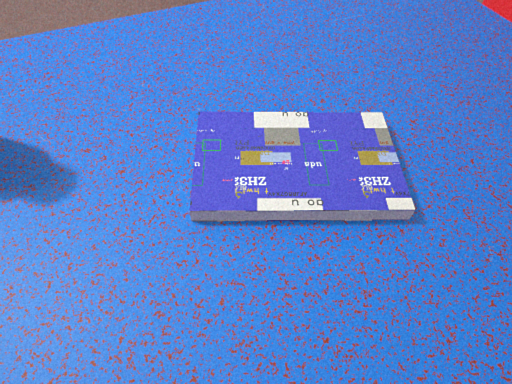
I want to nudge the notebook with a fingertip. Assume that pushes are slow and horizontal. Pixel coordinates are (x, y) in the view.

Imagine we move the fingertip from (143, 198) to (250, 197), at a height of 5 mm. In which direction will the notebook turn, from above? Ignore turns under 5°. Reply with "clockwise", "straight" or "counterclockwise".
counterclockwise
